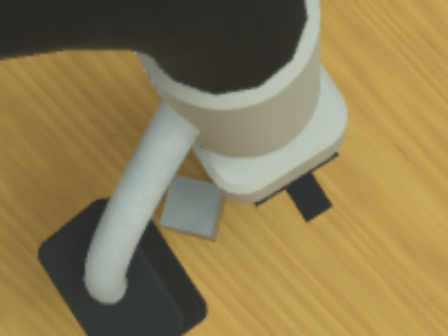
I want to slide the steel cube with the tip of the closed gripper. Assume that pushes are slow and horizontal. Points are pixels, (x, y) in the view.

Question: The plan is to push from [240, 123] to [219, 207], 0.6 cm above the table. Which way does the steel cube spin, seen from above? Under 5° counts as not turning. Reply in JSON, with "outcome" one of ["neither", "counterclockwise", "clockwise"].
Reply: {"outcome": "clockwise"}
